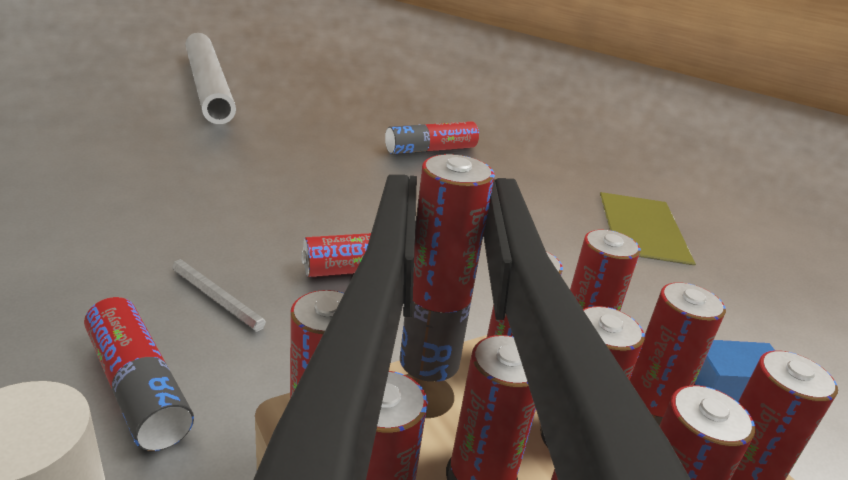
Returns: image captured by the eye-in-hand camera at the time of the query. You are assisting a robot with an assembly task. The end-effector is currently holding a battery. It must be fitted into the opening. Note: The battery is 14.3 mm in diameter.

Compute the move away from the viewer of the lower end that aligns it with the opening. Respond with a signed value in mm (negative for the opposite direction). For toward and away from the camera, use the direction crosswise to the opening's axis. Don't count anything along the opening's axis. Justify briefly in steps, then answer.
Lower end at (429, 361), opening at (422, 394)
Gap along the axis ≈ 10.6 mm
Pushed straight in, it lands at (424, 394)
Its miss has a component of 0.2 px away from the viewer
Scale that way ≈ 2.93 px/mm
Offset = 0.2 / 2.93 = 0.1 mm
Answer: -0.1
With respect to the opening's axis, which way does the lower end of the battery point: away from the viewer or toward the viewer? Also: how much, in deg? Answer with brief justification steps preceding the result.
Lower end at (429, 361)
50 mm back along its center line: (458, 167)
If it were straight, that would be at (458, 168)
The difference has a component of 0.5 px away from the viewer
At about 2.06 px/mm, that's 0.5 / 2.06 = 0.2 mm
Its upper end leans asin(0.2 / 50) = 0° that way
Answer: 0°
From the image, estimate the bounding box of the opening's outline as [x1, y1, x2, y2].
[391, 372, 454, 418]
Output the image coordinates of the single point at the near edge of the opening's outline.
(419, 417)
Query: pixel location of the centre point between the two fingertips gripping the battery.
(450, 203)
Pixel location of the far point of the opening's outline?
(426, 372)
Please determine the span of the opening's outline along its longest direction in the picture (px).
64 px
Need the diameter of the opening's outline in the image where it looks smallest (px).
46 px
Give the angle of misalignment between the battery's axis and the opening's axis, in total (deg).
0°
